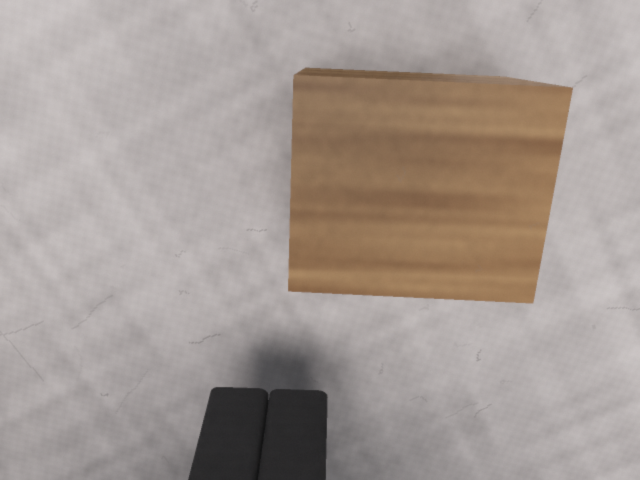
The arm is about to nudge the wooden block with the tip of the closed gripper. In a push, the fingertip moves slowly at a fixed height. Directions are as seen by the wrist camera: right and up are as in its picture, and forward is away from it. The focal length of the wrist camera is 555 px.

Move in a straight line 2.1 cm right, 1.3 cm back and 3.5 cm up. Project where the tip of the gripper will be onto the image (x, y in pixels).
[393, 229]

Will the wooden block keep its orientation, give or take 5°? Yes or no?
Yes
